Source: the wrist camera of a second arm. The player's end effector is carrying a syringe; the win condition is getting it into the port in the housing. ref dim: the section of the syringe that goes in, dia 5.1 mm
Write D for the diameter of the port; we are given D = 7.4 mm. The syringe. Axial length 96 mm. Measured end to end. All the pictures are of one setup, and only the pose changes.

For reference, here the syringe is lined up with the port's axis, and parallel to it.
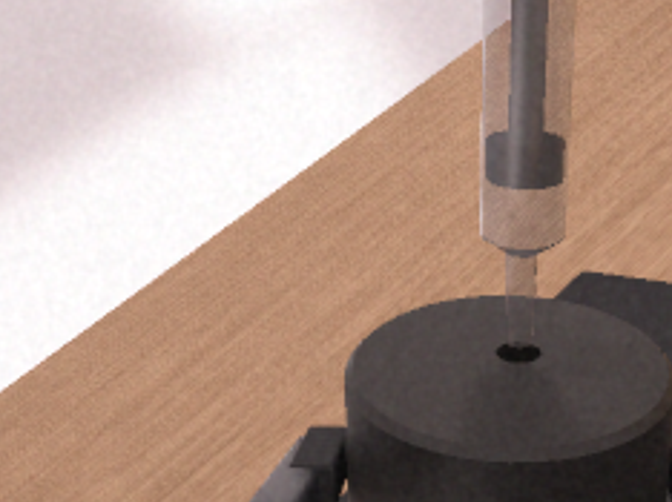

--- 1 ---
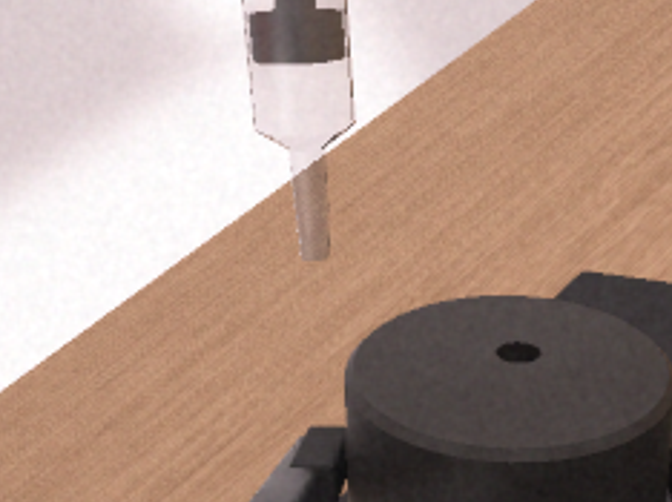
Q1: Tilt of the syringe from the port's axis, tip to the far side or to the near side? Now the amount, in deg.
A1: near side, 2°
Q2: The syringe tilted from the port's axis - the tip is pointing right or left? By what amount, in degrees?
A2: right, 3°
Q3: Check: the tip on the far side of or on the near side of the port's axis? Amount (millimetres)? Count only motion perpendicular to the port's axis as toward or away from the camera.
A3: near side, 12.1 mm
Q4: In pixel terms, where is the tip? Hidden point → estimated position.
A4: (315, 256)
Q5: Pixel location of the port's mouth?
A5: (518, 352)
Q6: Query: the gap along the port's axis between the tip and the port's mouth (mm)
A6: 21.8 mm

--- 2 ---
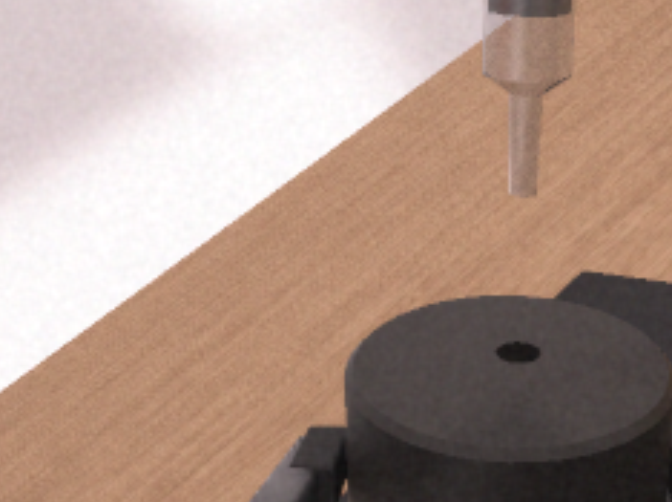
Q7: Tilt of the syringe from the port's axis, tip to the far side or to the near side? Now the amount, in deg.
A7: 0°
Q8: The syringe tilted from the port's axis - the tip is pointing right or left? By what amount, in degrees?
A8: 0°
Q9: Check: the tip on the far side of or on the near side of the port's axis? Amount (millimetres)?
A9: 0.0 mm
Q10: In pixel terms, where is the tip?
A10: (523, 193)
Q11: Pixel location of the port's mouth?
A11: (518, 352)
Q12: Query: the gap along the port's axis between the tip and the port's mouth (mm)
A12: 27.1 mm

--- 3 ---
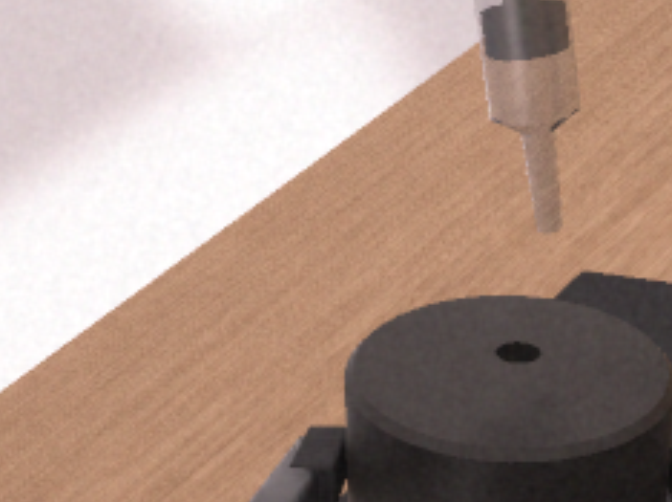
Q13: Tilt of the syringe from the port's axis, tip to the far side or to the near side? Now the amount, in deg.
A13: far side, 4°
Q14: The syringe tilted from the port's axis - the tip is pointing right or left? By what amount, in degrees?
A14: right, 9°
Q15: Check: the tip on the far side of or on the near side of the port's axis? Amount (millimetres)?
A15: near side, 2.4 mm
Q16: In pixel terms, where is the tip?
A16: (549, 227)
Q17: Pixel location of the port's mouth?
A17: (518, 352)
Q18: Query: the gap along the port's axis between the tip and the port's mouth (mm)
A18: 22.5 mm

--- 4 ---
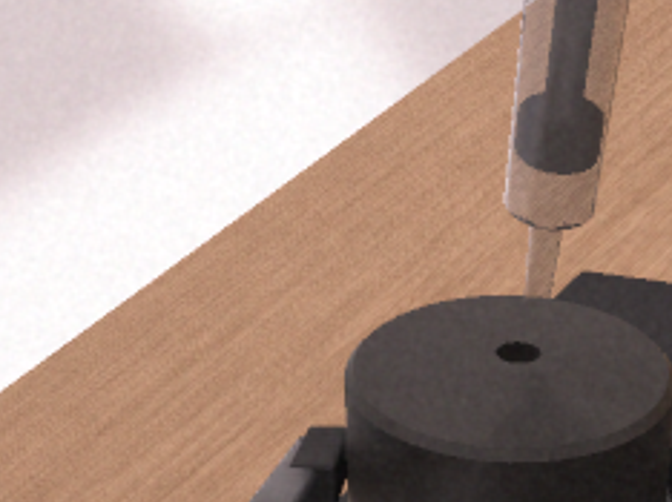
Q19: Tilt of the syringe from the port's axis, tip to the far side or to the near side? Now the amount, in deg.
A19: far side, 18°
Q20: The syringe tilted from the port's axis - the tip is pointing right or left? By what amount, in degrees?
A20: left, 4°
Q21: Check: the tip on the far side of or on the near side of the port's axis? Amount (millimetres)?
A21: near side, 1.2 mm
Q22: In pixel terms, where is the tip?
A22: (536, 297)
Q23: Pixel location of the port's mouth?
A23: (518, 352)
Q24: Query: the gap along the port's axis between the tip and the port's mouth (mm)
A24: 10.4 mm

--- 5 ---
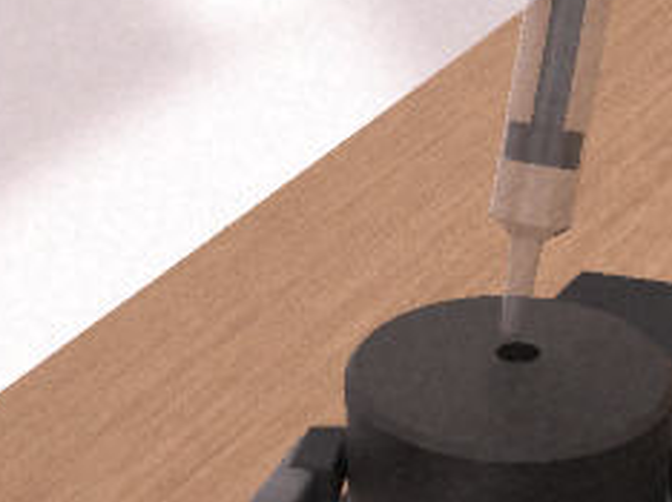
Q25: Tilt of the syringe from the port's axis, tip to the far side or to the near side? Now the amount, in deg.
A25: near side, 14°
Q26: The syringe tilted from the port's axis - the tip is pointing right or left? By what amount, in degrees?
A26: left, 8°
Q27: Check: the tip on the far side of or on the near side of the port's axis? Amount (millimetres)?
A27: near side, 0.2 mm
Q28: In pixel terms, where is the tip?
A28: (510, 334)
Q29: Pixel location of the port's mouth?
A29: (518, 352)
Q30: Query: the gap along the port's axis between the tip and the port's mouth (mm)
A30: 3.3 mm

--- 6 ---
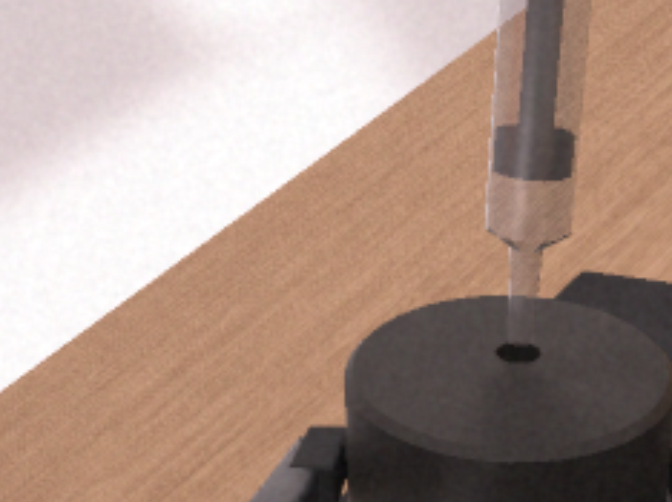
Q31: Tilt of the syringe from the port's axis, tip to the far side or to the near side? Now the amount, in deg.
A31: near side, 3°
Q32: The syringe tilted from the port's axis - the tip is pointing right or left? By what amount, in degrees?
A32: left, 2°
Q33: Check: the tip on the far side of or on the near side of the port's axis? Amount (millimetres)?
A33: near side, 2.3 mm
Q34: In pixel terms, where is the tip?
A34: (519, 340)
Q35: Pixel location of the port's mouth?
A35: (518, 352)
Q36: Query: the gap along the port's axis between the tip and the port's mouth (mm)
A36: 3.3 mm

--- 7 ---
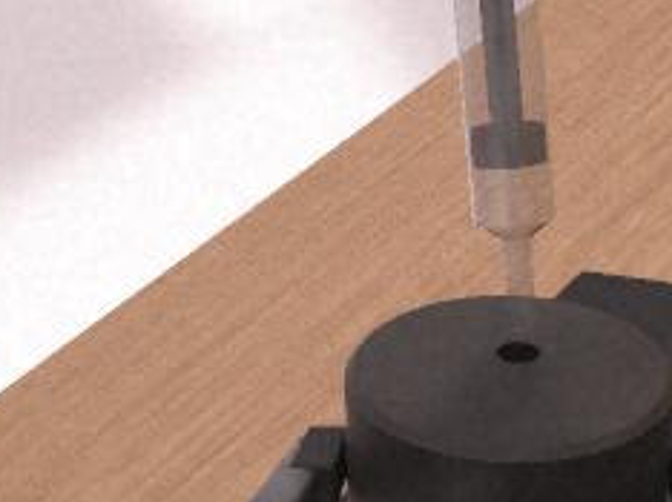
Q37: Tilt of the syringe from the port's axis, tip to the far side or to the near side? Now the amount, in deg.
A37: near side, 7°
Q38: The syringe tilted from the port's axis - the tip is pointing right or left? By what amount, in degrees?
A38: right, 7°
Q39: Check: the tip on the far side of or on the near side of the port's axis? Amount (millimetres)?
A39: far side, 3.7 mm
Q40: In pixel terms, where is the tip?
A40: (524, 329)
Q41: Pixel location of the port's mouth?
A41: (518, 352)
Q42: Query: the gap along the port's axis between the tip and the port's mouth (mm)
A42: 2.4 mm
